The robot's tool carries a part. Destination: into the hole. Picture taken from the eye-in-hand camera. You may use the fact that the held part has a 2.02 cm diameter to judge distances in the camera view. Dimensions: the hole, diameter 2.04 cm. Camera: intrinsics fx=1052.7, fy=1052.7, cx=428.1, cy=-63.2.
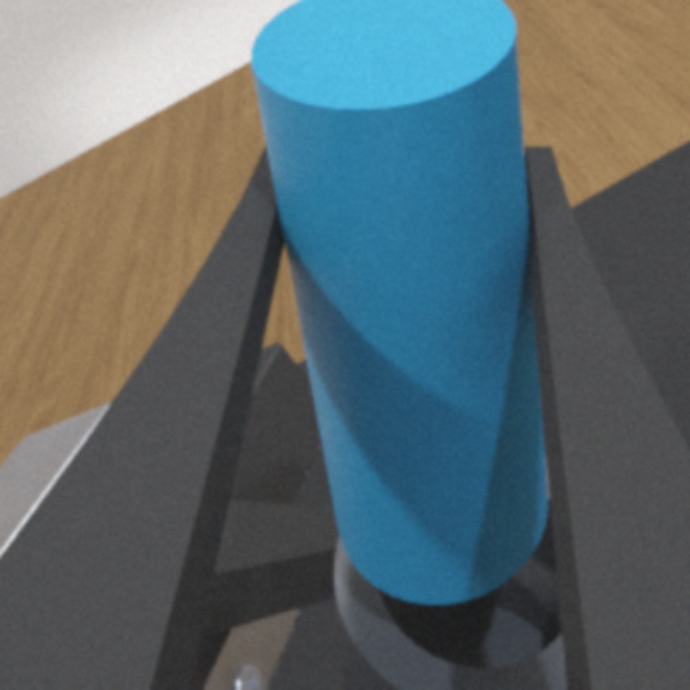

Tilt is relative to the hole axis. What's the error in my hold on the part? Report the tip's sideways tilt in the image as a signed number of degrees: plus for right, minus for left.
5.1°
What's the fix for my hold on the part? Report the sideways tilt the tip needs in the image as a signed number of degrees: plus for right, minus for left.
-5.1°
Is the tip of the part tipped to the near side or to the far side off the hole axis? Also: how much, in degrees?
1.0 degrees to the far side
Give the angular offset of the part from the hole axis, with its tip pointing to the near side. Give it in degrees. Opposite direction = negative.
-1.0
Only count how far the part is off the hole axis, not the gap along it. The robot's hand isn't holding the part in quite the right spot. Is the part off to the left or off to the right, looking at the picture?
It's off to the left.
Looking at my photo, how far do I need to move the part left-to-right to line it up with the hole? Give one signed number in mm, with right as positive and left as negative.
+4 mm
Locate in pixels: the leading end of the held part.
(441, 500)
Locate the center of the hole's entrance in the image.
(479, 560)
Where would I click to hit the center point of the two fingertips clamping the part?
(409, 165)
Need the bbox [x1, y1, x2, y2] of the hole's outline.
[375, 471, 583, 667]
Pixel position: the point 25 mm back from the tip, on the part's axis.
(416, 299)
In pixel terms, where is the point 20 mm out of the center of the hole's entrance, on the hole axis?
(482, 410)
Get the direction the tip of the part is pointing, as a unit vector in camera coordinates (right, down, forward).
[0.09, 0.91, 0.41]
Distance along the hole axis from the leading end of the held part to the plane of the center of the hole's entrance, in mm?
8 mm
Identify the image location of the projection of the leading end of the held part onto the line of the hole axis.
(480, 505)
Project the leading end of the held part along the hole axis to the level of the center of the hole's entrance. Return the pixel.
(441, 555)
